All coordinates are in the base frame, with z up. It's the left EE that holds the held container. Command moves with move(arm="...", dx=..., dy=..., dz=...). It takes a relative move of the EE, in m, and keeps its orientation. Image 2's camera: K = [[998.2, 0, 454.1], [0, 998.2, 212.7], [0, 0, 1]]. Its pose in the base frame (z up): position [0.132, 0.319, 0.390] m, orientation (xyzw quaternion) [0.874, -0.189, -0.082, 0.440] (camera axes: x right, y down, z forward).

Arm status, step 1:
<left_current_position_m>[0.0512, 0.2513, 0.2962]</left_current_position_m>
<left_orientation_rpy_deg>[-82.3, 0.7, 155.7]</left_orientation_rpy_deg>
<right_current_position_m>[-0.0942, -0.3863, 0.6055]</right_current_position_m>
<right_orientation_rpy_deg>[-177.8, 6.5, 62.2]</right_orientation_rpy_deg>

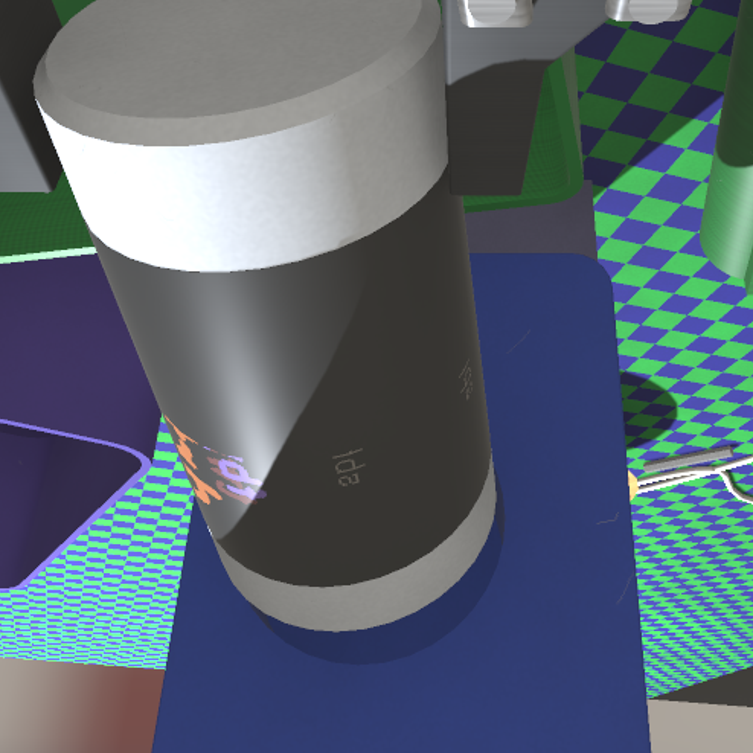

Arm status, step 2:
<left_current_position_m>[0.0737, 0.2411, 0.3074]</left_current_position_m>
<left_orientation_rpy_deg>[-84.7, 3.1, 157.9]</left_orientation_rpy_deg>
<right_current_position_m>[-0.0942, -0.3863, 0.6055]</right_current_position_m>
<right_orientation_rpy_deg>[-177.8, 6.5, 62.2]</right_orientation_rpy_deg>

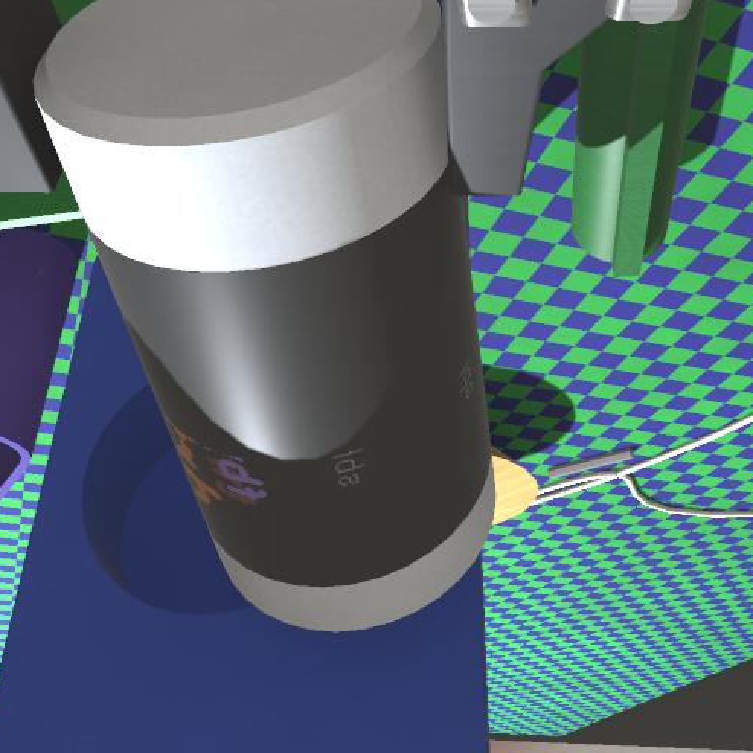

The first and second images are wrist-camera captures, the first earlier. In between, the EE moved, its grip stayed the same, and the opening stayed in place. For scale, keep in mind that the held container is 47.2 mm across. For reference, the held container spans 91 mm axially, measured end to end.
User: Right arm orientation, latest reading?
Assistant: [-177.8, 6.5, 62.2]
